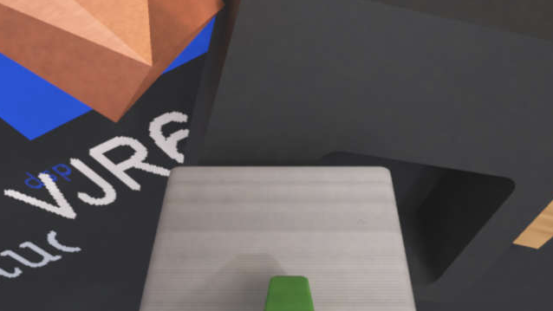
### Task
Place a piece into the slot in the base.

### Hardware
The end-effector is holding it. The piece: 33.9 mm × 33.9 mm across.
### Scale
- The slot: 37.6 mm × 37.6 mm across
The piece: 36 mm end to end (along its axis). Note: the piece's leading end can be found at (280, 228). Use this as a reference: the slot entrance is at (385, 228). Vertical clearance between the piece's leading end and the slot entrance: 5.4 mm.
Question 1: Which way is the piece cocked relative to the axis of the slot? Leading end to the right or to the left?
Right

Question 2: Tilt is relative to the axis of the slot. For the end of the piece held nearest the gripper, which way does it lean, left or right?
left

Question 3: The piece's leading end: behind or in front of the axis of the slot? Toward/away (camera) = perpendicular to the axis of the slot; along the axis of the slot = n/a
In front

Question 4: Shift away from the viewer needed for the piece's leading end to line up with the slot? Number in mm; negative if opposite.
12

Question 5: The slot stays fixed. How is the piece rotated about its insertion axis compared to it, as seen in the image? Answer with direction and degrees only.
counterclockwise 16 degrees

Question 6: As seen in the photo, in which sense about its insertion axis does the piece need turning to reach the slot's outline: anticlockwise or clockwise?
clockwise

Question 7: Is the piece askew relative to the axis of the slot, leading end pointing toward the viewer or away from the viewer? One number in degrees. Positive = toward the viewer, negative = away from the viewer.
-1

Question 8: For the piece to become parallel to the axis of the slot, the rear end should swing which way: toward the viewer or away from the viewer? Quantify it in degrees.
Away, 1°

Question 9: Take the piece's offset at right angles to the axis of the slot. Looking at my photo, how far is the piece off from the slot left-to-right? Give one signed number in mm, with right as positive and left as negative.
-19 mm
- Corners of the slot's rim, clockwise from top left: (324, 148), (523, 180), (431, 287), (266, 269)
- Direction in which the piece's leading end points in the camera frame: [0.00, -0.64, 0.77]
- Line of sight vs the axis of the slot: 56°
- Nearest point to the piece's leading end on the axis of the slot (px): (391, 252)
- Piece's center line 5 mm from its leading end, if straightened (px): (282, 254)
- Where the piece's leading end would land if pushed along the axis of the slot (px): (279, 203)
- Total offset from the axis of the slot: 22 mm
